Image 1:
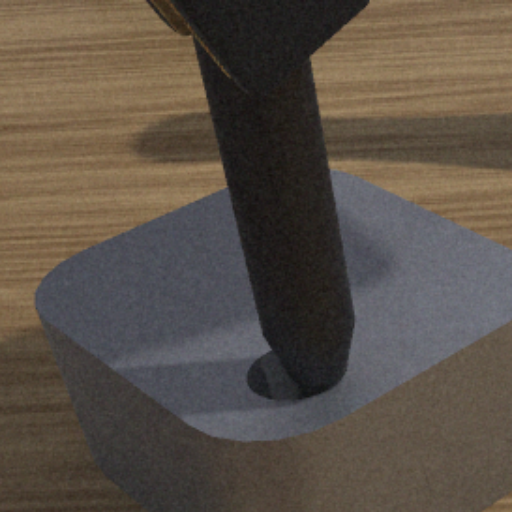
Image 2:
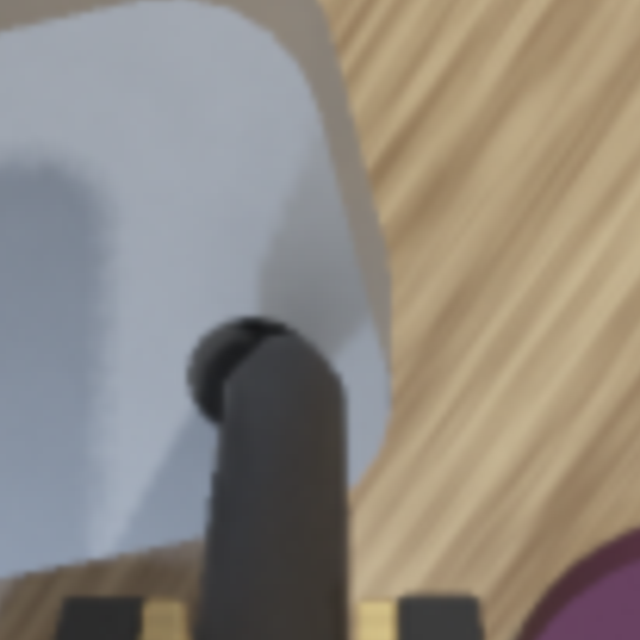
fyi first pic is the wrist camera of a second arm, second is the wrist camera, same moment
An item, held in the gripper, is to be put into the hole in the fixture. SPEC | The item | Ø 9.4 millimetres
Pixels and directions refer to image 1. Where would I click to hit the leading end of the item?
[317, 368]

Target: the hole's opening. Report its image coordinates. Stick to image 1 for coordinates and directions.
[297, 370]

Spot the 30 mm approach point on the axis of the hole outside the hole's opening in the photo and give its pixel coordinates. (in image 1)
[233, 97]

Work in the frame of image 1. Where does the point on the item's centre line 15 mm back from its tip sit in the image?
[292, 243]

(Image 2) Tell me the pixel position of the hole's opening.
[253, 378]

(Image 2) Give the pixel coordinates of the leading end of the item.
[286, 368]

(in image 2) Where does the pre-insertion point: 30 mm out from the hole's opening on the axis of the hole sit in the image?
[214, 602]

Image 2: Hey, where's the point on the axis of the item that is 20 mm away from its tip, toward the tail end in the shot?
[279, 505]

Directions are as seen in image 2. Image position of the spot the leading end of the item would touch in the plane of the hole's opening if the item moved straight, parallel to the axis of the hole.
[287, 362]

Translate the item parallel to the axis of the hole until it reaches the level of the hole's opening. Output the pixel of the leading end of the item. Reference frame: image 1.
[319, 377]

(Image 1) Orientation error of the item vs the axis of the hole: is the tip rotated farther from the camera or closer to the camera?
Farther

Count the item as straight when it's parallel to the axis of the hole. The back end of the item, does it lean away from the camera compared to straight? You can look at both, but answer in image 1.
No

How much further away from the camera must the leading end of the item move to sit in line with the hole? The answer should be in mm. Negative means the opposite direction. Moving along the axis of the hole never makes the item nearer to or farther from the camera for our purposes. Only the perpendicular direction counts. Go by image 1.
2.2

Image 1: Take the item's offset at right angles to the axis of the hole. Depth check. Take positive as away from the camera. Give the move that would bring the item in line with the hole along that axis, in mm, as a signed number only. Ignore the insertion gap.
+2.2

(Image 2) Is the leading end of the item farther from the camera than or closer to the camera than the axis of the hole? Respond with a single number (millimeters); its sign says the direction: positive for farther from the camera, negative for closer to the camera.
-1.9

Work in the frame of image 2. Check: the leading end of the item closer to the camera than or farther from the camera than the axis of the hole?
Closer

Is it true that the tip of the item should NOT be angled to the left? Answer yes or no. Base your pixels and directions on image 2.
yes
